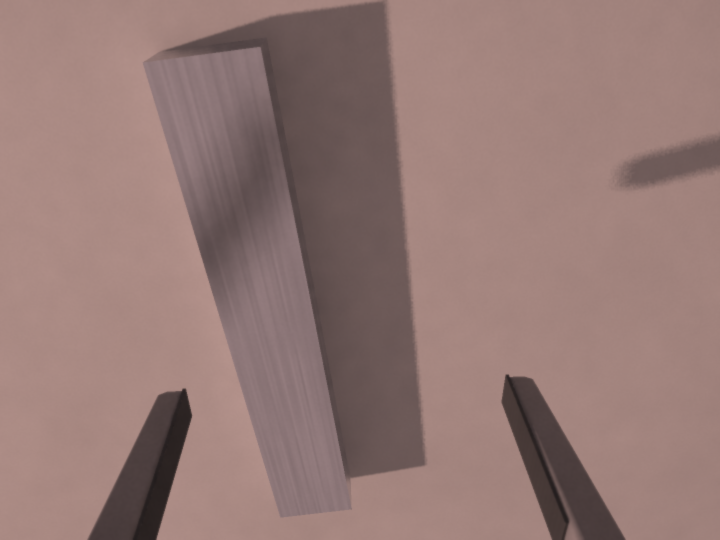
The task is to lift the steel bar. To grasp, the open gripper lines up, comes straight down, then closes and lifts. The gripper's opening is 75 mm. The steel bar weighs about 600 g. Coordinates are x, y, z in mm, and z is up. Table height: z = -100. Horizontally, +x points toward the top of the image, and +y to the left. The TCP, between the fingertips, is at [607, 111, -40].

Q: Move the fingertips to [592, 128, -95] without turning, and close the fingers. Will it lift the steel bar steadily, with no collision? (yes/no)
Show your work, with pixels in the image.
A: Open fingertips: [177, 321] and [402, 312]
Their height above the table: 5 mm
Way in: clear.
The fingers overlap it by 10 mm from their tips.
Width at the pads: 29 mm
Once gripped, the pads press on it about 5° from head-on.
Weight: about 600 g
Center of mass: [274, 326], 2 mm horizontally from the middle of where it's gripped
The pads can hold that.
Answer: yes

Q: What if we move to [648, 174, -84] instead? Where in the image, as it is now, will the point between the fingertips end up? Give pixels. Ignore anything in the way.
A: [102, 172]

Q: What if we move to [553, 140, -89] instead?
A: [264, 415]
